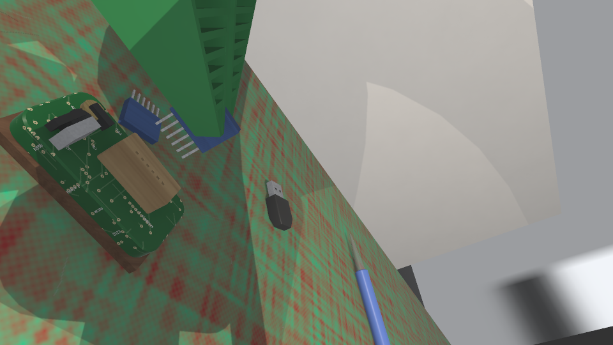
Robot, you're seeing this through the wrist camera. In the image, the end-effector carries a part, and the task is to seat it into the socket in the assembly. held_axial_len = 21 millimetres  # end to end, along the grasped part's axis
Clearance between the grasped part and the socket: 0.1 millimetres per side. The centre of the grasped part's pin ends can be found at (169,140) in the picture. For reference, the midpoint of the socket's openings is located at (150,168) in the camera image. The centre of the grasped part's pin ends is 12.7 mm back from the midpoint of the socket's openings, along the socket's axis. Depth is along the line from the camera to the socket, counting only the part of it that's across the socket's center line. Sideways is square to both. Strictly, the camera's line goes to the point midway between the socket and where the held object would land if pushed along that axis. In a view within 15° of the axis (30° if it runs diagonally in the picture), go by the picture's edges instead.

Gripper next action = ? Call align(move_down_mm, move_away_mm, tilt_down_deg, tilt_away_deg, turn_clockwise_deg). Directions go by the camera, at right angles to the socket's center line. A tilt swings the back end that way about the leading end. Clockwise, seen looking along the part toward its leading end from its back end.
align(4.3, 0.8, 0, -5, 1)
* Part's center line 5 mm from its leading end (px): (182,133)
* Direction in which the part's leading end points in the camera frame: [-0.87, 0.44, 0.22]
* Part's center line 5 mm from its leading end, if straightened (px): (181,133)
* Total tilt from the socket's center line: 5°
